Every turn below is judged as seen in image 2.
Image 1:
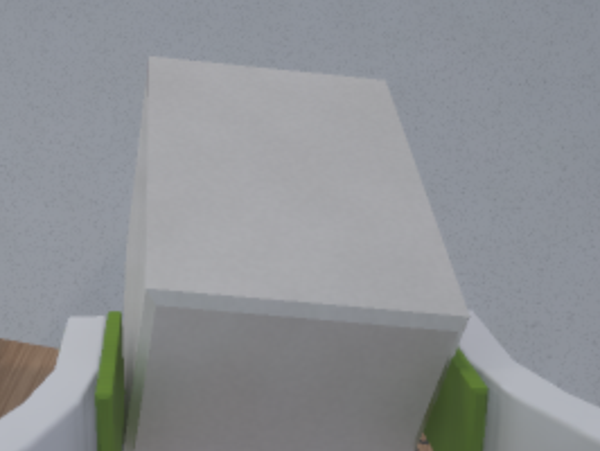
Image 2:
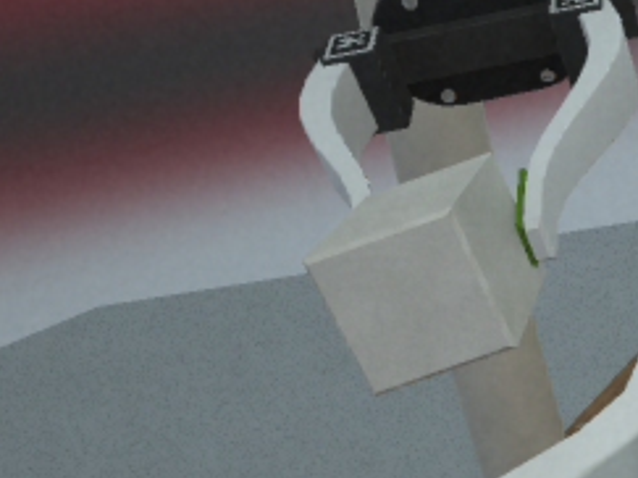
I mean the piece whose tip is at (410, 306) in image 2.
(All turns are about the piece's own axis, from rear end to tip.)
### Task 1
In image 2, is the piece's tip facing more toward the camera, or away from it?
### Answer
toward
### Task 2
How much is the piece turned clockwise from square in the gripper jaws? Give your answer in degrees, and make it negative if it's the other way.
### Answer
-8
